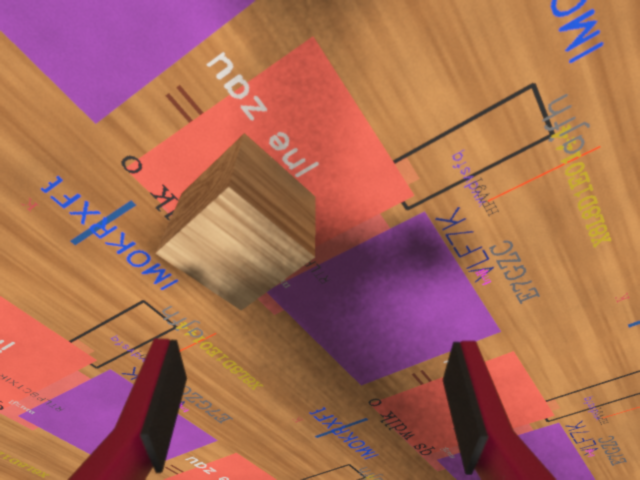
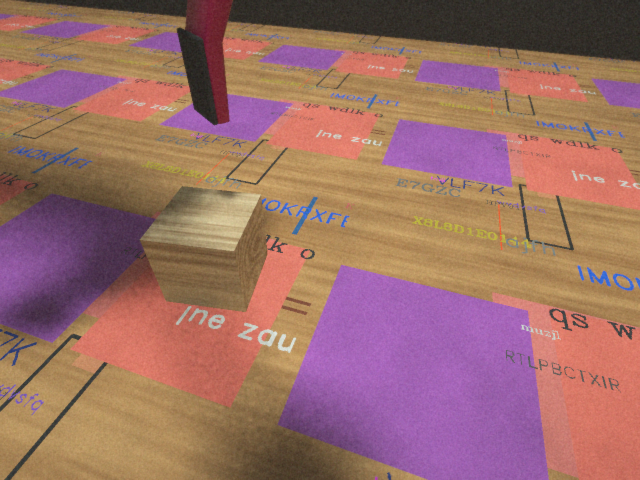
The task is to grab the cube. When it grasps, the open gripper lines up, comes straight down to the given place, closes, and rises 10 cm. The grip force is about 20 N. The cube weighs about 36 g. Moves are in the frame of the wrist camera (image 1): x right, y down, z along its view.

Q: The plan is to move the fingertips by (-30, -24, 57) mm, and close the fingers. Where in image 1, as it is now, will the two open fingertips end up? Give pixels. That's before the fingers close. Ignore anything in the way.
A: (151, 265) and (338, 267)

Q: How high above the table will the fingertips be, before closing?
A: 17 mm

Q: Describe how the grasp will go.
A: It slips out as the fingers close.

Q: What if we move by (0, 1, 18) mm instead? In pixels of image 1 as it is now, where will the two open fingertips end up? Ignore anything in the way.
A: (198, 346) and (432, 348)

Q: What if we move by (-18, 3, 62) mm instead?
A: (183, 329) and (366, 330)

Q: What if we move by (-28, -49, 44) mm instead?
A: (142, 203) and (343, 205)

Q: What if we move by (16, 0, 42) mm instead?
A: (256, 331) and (459, 332)

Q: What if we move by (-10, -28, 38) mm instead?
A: (185, 259) and (392, 260)

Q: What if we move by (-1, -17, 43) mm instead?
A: (212, 286) and (414, 288)

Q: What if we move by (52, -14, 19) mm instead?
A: (354, 303) and (585, 305)

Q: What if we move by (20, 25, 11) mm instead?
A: (255, 428) and (500, 429)
